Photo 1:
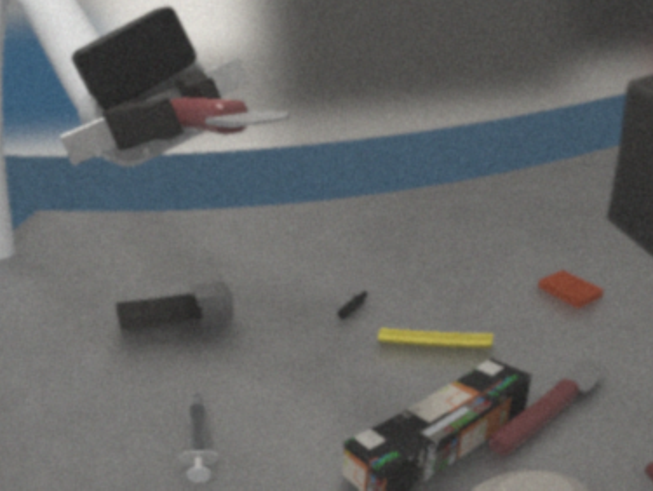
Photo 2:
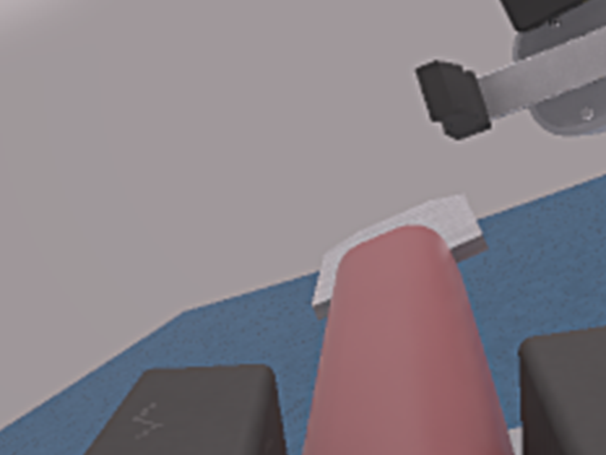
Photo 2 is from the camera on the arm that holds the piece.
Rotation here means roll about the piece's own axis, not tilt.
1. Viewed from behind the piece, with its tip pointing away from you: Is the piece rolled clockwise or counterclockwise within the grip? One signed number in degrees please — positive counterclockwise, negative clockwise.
+18
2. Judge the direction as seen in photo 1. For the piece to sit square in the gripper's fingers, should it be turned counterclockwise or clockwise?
Counterclockwise
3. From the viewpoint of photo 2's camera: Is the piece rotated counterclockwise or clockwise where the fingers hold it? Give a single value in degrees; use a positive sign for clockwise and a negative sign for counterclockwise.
-18
